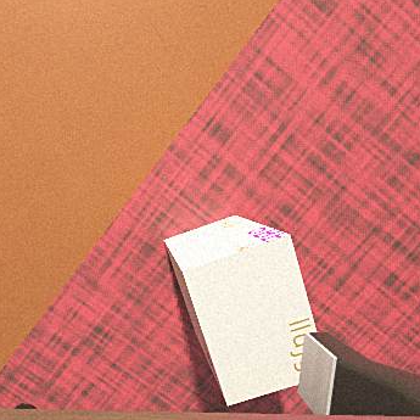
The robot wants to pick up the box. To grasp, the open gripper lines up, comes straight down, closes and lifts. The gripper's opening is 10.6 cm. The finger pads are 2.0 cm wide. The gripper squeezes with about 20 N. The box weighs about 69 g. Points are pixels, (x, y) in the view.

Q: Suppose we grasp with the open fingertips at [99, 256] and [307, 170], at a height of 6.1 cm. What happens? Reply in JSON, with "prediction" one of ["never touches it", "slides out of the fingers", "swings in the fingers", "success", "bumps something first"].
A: {"prediction": "never touches it"}
